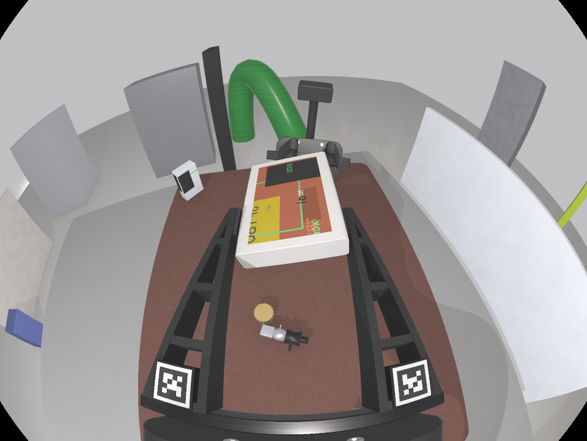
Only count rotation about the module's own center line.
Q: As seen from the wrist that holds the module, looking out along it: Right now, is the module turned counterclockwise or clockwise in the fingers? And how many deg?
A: 13 deg counterclockwise
